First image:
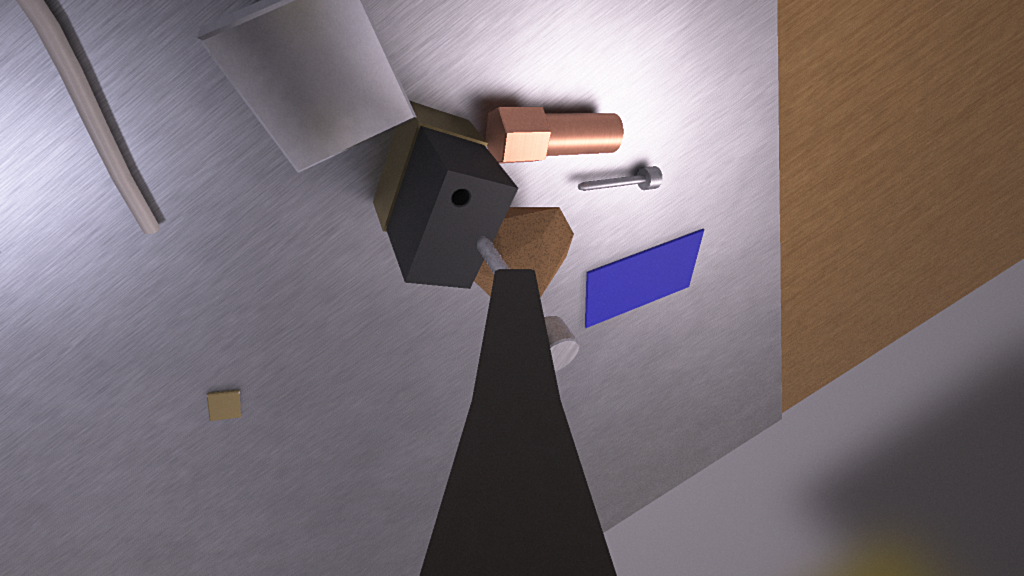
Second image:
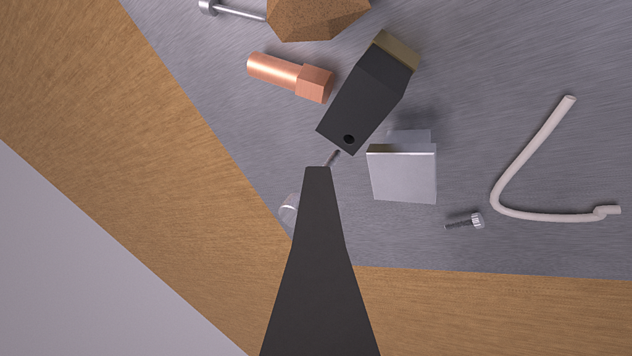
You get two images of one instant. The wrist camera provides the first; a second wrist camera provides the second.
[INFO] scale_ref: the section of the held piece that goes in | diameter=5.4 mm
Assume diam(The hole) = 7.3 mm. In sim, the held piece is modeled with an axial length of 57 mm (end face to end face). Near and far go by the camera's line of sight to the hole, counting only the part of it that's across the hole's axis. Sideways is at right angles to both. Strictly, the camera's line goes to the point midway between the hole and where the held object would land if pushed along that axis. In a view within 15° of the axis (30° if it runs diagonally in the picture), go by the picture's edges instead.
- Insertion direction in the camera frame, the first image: [-0.38, -0.64, 0.67]
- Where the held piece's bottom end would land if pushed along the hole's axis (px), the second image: (349, 133)
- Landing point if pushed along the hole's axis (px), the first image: (462, 208)
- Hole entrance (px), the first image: (461, 197)
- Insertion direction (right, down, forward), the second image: [0.38, -0.62, 0.68]
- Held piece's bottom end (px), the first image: (480, 239)
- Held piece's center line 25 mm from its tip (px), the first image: (510, 284)
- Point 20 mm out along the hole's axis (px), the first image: (478, 226)
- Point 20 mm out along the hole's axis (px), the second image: (338, 157)
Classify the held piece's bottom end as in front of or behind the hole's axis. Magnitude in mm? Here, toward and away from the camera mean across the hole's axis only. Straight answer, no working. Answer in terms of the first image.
4.7 mm behind
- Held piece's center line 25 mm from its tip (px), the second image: (320, 176)
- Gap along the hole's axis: 21.3 mm
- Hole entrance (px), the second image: (348, 139)
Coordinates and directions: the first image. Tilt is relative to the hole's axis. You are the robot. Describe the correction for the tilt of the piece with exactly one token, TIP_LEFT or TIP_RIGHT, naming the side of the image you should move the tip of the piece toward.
TIP_RIGHT
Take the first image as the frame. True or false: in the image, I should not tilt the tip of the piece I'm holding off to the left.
True
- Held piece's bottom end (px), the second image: (338, 151)
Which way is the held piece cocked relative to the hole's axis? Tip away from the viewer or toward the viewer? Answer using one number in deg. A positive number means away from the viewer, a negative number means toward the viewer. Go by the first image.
-3
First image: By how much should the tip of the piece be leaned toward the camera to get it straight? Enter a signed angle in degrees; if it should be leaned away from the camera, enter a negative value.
-3°
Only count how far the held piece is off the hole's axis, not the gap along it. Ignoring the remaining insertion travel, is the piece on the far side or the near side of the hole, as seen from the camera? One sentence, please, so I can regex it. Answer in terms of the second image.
It is on the near side.
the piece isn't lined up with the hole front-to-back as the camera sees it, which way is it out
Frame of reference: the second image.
forward, toward the camera
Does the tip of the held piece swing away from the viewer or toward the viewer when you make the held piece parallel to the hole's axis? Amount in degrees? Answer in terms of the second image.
1 degree toward
